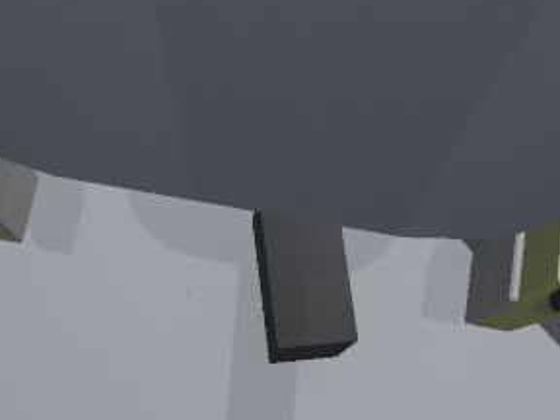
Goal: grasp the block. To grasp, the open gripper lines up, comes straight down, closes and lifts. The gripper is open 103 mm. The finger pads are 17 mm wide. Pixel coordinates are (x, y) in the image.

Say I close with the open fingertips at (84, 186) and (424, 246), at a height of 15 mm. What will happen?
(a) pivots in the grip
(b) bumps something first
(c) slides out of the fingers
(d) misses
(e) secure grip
e
